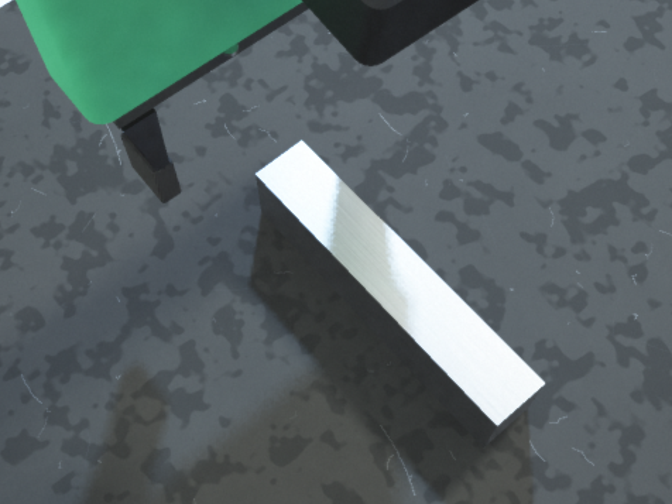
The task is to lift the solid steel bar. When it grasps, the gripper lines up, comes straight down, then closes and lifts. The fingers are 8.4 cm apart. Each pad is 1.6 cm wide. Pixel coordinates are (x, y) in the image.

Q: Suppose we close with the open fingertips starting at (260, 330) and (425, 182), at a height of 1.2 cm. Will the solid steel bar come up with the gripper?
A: Yes.
